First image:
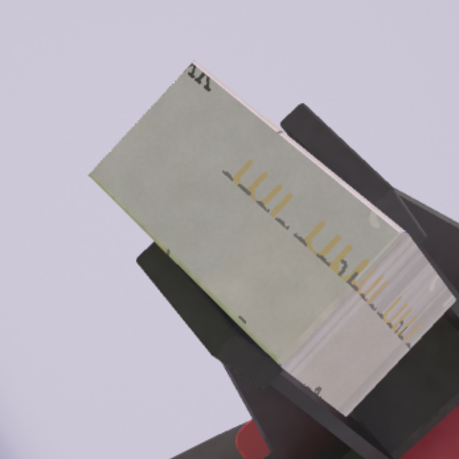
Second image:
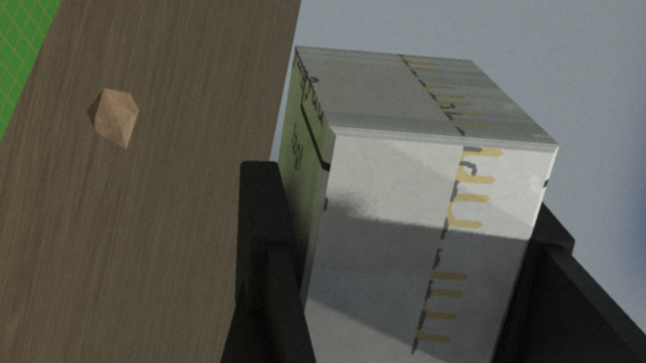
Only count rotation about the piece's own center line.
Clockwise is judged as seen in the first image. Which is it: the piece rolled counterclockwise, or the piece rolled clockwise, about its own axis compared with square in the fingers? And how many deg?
4.4° counterclockwise
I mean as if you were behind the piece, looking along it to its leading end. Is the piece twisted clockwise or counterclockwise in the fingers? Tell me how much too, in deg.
4.4° clockwise
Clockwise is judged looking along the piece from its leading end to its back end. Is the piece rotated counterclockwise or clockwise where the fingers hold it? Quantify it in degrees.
4.4° counterclockwise
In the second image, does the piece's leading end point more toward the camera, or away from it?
Away
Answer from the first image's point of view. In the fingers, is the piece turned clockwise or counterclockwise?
Counterclockwise
